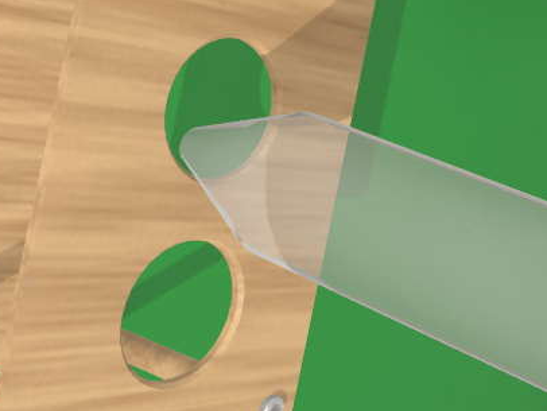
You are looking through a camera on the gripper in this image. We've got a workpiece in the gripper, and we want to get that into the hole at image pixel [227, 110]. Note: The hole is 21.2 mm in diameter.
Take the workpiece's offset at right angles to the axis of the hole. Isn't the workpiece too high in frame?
No
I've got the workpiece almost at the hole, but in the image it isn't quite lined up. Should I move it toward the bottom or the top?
top
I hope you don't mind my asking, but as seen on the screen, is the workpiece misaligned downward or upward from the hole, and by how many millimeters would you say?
Downward, 5.9 mm
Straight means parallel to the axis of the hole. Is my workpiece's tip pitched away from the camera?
No.
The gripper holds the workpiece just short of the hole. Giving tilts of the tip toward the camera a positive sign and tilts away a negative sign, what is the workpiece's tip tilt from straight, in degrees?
+5°
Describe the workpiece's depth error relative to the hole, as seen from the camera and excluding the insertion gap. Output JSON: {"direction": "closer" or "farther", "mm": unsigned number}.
{"direction": "closer", "mm": 9.0}
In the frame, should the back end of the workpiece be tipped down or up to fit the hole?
up
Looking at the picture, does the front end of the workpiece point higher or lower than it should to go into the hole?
higher
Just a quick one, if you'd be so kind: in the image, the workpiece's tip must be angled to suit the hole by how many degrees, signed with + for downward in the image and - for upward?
+6°
